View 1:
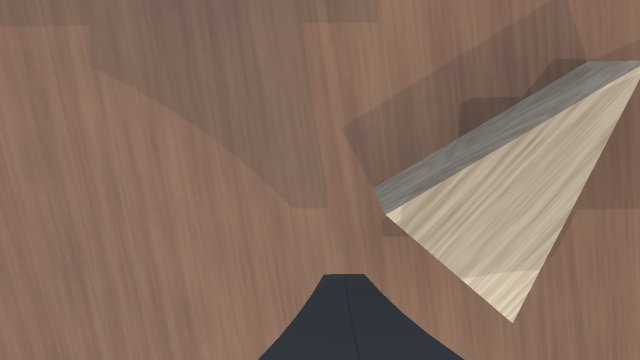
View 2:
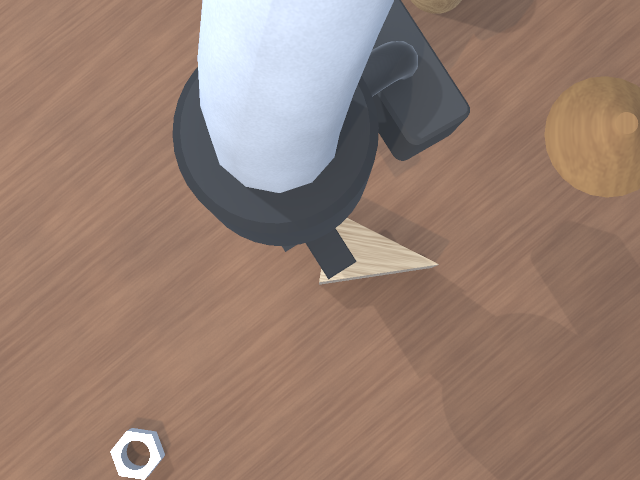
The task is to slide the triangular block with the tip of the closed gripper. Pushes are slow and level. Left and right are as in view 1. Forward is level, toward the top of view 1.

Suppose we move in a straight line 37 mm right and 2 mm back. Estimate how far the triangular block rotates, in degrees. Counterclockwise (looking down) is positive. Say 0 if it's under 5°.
19

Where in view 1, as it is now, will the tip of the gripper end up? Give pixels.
[489, 287]

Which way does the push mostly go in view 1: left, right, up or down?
right

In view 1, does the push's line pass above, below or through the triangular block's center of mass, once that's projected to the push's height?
Below it

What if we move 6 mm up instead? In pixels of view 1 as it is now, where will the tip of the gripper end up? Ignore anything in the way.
[345, 291]

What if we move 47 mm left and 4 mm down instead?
[159, 276]
